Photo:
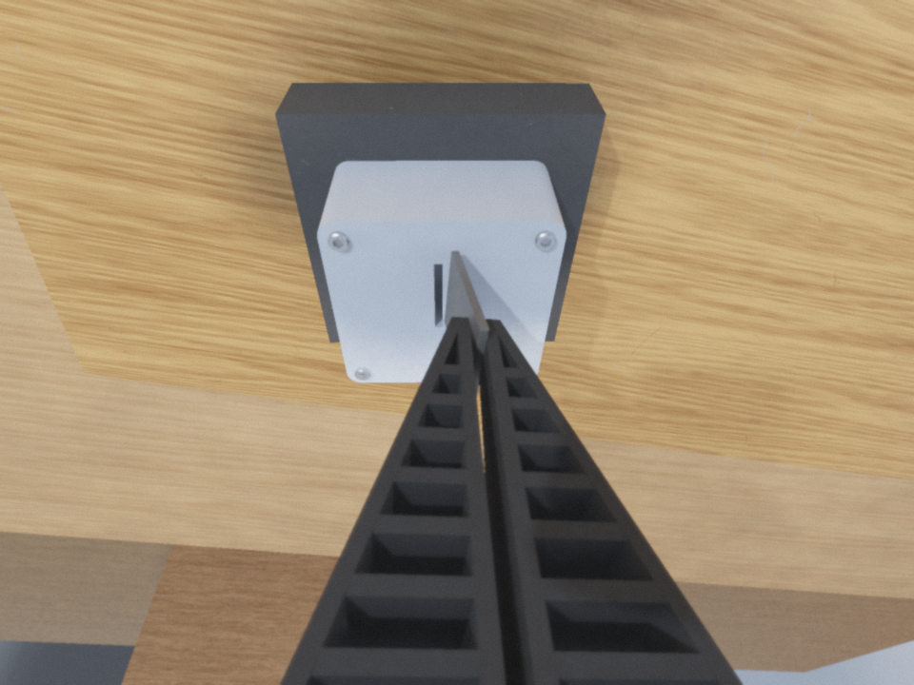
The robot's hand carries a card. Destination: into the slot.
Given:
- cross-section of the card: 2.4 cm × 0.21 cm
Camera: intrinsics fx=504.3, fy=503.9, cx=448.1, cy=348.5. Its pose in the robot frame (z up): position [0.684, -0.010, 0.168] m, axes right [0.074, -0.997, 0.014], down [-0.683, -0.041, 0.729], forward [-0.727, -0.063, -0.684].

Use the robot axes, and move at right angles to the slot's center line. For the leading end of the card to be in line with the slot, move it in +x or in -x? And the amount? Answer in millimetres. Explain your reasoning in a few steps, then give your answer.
Move right ≈ -3.6 mm, along [0.08, -1.00, 0.00]
Move away from the camera ≈ 6.6 mm, along [-1.00, -0.08, 0.00]
x: -3.6 × 0.08 + 6.6 × -1.0 = -6.9 mm
So: -x, 6.9 mm

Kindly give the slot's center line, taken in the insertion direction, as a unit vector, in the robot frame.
[0.00, 0.00, -1.00]

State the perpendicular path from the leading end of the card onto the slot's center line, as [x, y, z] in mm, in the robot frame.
[-6.8, 3.1, 0.0]

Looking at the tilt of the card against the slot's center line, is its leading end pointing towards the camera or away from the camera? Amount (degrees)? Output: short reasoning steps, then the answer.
Leading end at (451, 287)
30 mm back along its center line: (476, 362)
If it were straight, that would be at (453, 369)
The difference has a component of 4.5 px towards the camera
At about 2.79 px/mm, that's 4.5 / 2.79 = 1.6 mm
Its back end leans asin(1.6 / 30) = 3° that way, so its leading end points away from the camera
So: away, 3 deg

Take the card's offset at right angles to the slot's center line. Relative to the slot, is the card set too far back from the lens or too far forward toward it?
Too far forward toward the lens, 6.6 mm.

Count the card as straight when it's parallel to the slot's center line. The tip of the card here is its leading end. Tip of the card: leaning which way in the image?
Left

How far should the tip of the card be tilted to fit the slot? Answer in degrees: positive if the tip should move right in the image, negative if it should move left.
+10°

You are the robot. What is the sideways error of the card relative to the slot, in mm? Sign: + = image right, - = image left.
+3.6 mm

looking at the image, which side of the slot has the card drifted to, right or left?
right

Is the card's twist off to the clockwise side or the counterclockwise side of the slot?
clockwise

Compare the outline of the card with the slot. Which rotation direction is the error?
Clockwise

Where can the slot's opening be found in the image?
(438, 297)

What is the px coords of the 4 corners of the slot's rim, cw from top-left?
(433, 263), (442, 263), (443, 327), (434, 327)

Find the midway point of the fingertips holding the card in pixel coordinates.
(473, 336)

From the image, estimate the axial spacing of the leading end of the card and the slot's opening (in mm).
3.5 mm

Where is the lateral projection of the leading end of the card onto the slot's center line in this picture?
(438, 305)

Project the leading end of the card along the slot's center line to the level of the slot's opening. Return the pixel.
(450, 279)
